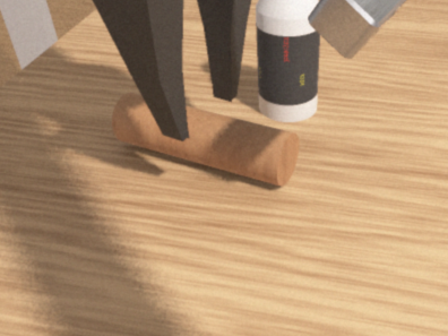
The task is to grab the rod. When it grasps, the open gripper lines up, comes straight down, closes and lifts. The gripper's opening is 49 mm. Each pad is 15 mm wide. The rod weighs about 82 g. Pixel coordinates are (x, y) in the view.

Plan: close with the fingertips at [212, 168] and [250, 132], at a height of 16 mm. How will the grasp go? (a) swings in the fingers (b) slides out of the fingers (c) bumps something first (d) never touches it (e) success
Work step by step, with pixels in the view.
Way in: clear.
The fingers overlap it by 20 mm from their tips.
Width at the pads: 36 mm
Once gripped, the pads press on it head-on.
Weight: about 82 g
Center of mass: [204, 137], 24 mm horizontally from the middle of where it's gripped
The pads can hold that.
Answer: e
